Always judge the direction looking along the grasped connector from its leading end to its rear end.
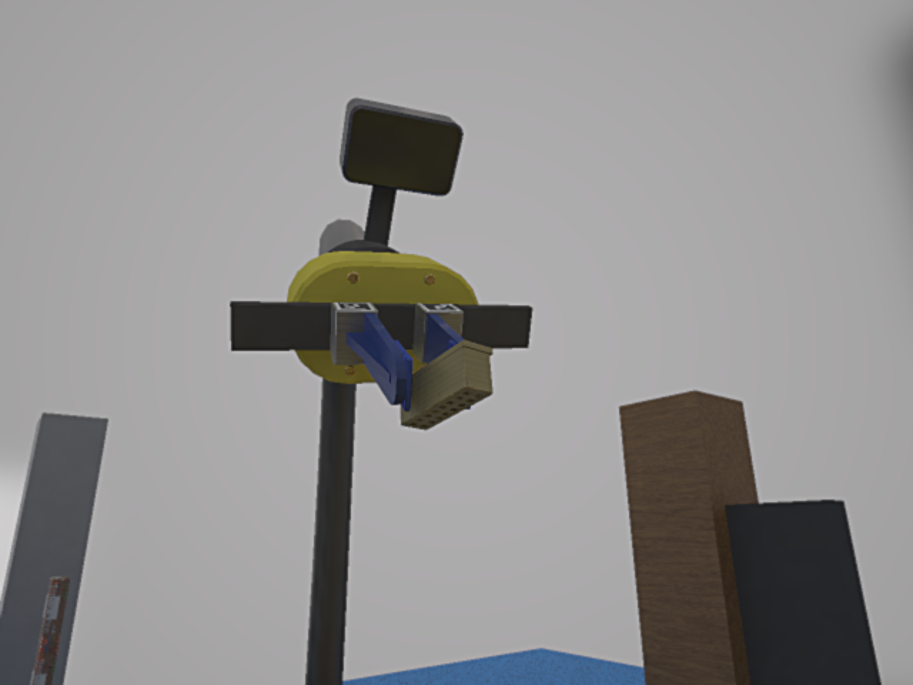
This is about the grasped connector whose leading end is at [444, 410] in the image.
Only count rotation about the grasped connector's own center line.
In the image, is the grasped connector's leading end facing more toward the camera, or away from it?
toward

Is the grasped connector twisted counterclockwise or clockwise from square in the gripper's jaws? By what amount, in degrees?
clockwise, 21°
